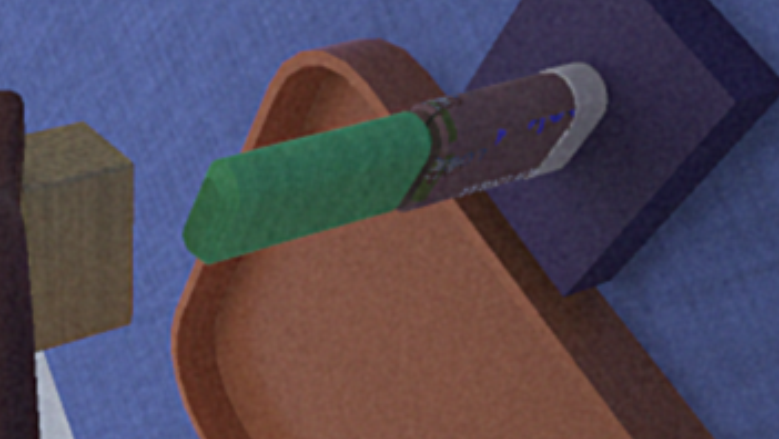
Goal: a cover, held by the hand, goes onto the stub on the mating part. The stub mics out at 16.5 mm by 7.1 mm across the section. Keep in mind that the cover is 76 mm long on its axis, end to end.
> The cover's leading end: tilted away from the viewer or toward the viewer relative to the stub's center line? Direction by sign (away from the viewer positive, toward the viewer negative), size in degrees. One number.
0

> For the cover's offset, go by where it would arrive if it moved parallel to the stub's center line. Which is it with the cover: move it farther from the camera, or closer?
Move it closer to the camera, 4.7 mm.

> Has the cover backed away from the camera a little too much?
Yes

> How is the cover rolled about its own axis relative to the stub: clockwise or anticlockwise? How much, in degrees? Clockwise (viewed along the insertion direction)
26 deg anticlockwise

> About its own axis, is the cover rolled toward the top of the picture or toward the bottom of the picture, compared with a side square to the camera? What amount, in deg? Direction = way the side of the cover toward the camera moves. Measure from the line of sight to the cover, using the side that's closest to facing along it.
33 deg down
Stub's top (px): (199, 216)
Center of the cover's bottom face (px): (108, 223)
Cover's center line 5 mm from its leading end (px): (70, 233)
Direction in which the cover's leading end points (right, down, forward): [0.88, -0.24, 0.40]
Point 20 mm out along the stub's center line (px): (48, 257)
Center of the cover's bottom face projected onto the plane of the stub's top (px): (177, 204)
